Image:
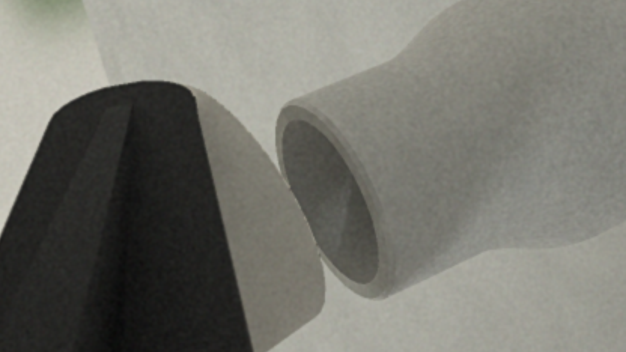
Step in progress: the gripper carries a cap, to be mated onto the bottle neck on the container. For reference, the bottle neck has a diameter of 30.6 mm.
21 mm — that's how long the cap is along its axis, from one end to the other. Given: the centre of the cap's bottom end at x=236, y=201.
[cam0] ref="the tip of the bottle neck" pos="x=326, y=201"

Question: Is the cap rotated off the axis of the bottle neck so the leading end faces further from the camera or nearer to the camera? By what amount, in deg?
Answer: 5° further
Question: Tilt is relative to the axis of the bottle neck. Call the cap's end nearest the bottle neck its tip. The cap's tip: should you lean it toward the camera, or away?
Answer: toward
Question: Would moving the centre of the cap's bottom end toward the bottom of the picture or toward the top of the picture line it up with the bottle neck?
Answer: Down
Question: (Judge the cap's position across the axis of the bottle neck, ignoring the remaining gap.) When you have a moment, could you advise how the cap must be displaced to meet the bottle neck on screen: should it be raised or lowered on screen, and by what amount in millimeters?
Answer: Lowered, 4.9 mm
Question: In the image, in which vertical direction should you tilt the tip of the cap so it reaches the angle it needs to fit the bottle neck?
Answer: Down
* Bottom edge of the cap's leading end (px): x=308, y=318
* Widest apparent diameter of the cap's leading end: 272 px
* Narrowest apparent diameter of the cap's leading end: 93 px
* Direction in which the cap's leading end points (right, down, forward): [0.83, -0.47, 0.31]
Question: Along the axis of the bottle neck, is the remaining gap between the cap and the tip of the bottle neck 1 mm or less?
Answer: No
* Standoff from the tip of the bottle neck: 12.3 mm
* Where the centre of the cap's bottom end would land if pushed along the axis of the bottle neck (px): x=313, y=169
